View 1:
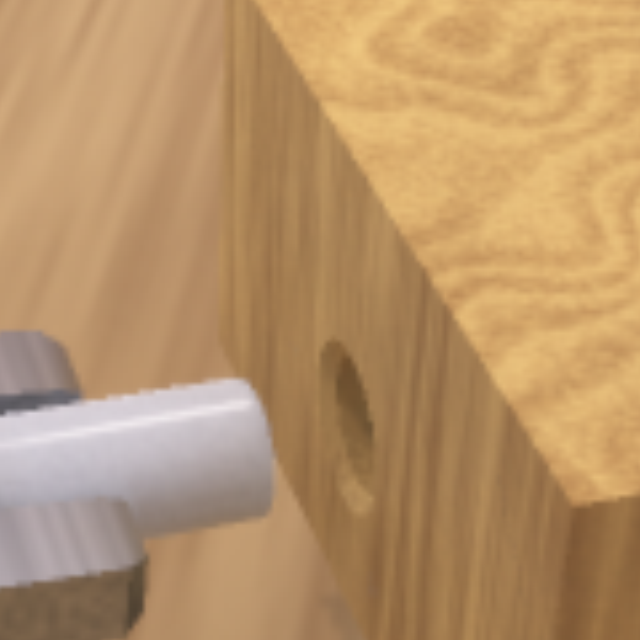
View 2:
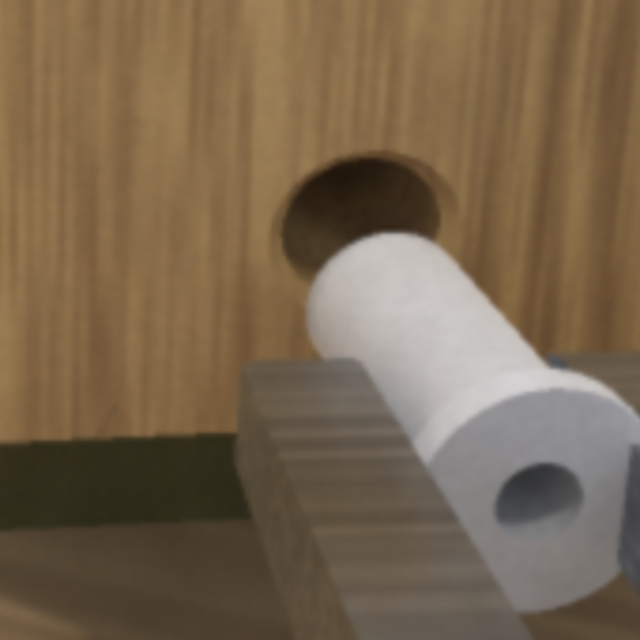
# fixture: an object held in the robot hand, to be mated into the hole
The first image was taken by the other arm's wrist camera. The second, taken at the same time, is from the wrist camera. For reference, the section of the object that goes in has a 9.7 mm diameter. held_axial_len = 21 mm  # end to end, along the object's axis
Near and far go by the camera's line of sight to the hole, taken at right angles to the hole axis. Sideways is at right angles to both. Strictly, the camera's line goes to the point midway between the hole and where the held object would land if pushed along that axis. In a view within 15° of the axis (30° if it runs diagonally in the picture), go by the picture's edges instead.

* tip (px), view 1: (247, 448)
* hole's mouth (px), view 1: (346, 427)
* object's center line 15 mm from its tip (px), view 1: (31, 486)
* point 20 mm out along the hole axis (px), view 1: (56, 479)
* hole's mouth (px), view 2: (365, 236)
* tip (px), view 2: (384, 306)
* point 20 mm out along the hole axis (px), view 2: (468, 421)
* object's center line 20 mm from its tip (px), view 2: (527, 487)
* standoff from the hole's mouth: 7 mm
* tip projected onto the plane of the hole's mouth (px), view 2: (353, 249)
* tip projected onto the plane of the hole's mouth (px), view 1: (342, 431)
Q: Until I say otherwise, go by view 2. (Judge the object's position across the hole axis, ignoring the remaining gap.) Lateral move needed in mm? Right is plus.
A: 1 mm
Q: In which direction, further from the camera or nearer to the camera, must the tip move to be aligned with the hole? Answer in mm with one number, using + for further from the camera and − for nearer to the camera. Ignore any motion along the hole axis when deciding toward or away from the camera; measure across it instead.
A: 0
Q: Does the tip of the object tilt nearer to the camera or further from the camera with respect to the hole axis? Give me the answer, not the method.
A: further
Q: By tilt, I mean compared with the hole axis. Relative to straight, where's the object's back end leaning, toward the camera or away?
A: It's leaning toward the camera.
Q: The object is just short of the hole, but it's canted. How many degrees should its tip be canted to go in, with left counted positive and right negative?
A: -5.6°
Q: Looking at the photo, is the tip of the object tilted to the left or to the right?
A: To the left.
